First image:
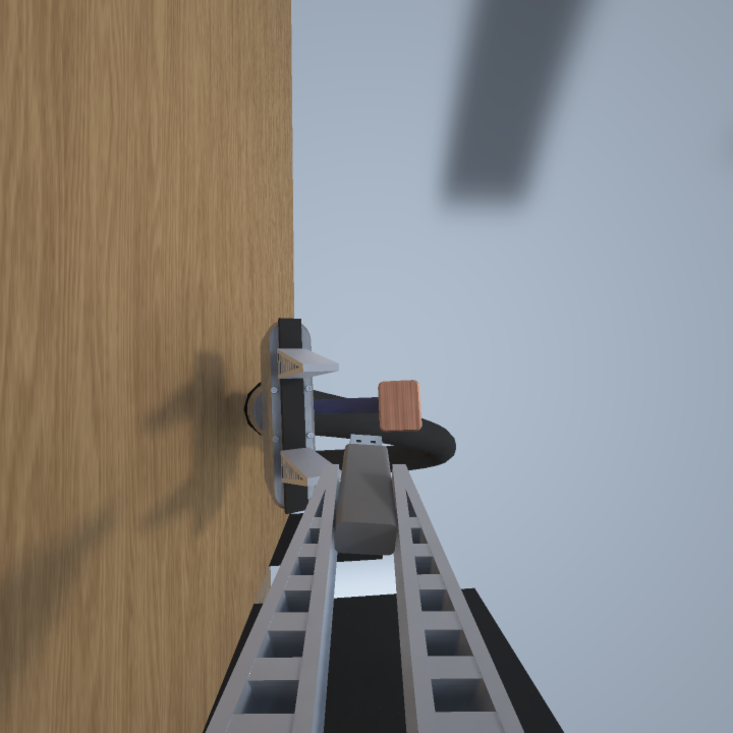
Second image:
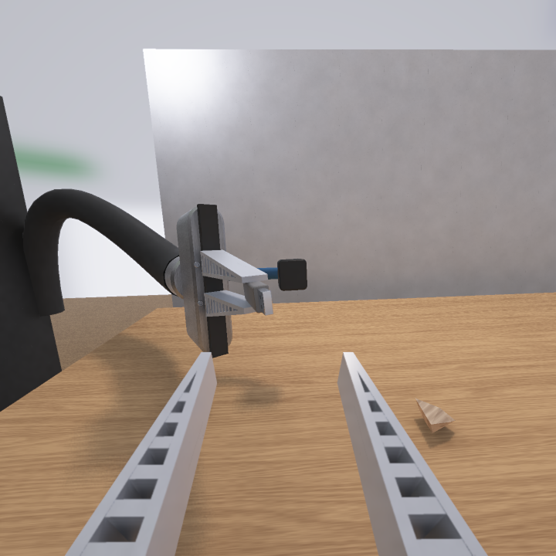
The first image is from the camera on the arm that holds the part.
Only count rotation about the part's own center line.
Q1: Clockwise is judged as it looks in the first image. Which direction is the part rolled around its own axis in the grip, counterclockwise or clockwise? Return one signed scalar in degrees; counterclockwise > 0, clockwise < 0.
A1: -4
